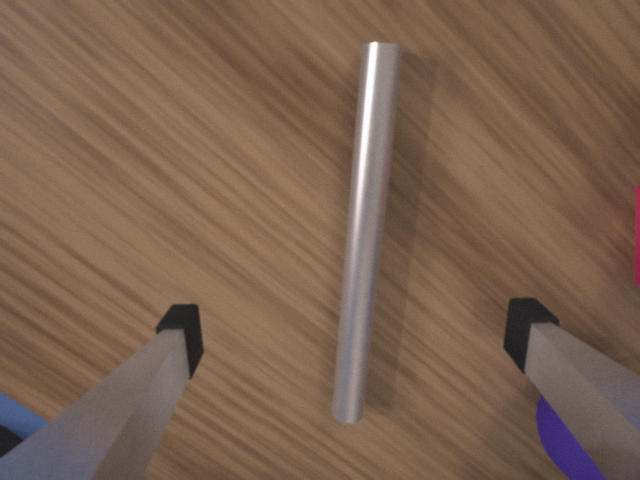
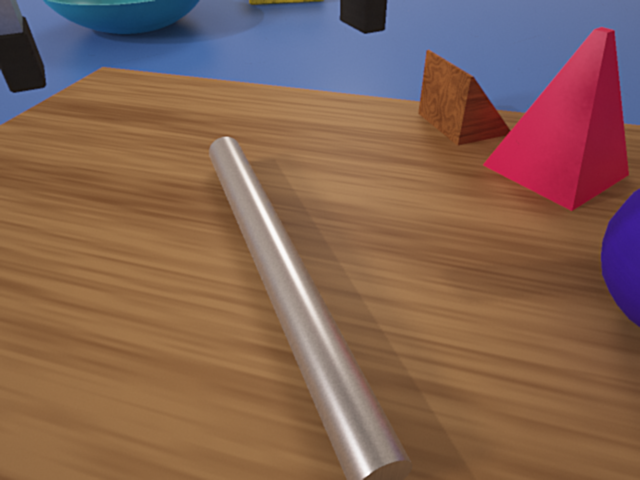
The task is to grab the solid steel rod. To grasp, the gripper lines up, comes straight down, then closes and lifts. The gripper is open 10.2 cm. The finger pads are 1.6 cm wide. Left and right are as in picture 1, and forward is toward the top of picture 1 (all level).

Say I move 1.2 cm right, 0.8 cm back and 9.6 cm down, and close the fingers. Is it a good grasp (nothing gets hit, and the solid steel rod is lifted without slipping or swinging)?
Yes

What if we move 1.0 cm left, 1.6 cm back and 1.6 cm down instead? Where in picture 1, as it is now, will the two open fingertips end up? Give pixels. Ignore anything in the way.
(189, 344) and (454, 339)

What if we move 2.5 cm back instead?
(207, 392) and (495, 387)

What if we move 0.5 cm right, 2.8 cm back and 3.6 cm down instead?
(239, 344) and (472, 340)

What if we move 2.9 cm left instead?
(115, 329) and (418, 323)

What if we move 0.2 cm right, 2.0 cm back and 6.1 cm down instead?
(241, 303) and (450, 299)
